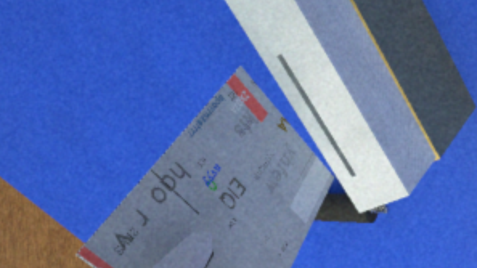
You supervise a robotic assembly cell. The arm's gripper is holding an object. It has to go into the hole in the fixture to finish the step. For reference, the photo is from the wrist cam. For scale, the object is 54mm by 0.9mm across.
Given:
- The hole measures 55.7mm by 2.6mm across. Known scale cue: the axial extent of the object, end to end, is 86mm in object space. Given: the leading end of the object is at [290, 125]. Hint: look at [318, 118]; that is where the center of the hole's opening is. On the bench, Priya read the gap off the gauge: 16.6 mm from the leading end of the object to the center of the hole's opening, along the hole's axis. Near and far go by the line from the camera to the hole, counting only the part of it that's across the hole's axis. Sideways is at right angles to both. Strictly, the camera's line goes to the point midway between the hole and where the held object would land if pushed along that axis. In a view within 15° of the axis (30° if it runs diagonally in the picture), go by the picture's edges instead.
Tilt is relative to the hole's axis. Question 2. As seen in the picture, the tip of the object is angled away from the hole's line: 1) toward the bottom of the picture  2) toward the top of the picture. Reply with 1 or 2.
2

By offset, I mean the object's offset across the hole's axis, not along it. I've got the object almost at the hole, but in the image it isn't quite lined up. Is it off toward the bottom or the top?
top

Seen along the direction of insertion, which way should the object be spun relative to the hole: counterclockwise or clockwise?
It should be spun counterclockwise.

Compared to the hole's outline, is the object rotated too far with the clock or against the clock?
with

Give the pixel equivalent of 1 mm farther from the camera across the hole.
2.0

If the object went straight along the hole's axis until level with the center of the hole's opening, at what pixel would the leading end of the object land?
[312, 109]
